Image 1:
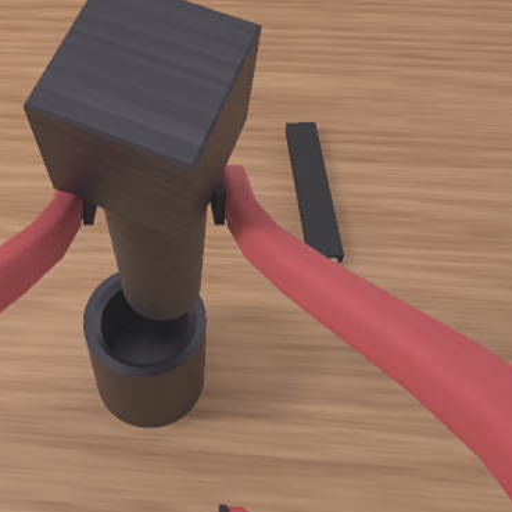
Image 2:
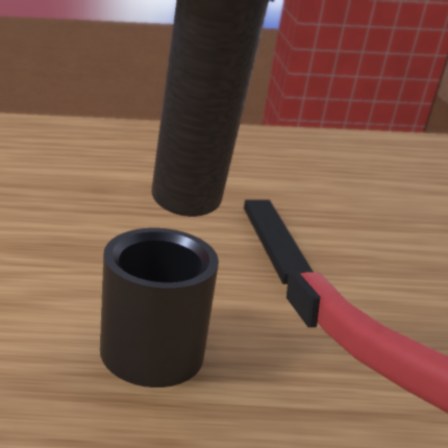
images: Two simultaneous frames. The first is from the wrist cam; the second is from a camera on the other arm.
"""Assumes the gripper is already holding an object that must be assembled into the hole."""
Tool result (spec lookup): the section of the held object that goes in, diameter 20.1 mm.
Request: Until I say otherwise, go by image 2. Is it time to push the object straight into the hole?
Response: No. Swing the object's top 3° left and 13° away from the camera, pivoting on its bottom. Shift the object 6 mm left. Then push it straight in.
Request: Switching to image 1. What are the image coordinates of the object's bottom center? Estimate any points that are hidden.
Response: (161, 281)
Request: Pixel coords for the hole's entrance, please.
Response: (144, 318)
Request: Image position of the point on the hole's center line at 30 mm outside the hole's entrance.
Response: (138, 260)
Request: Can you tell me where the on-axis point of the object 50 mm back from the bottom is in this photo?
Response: (155, 202)
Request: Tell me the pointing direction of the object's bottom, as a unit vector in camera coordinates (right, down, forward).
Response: [0.03, 0.44, 0.90]
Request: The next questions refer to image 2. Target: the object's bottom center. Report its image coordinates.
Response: (186, 193)
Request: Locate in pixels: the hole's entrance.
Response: (160, 255)
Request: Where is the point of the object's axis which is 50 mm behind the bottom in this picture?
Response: (218, 19)
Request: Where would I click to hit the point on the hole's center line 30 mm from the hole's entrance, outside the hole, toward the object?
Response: (169, 162)
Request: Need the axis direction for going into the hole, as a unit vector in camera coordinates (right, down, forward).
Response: [-0.03, 0.83, 0.55]
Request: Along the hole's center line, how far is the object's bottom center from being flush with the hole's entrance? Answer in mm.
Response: 21 mm
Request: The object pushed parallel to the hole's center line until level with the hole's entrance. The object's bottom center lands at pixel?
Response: (179, 257)
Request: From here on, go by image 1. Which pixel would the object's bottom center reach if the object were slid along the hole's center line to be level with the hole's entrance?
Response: (164, 321)
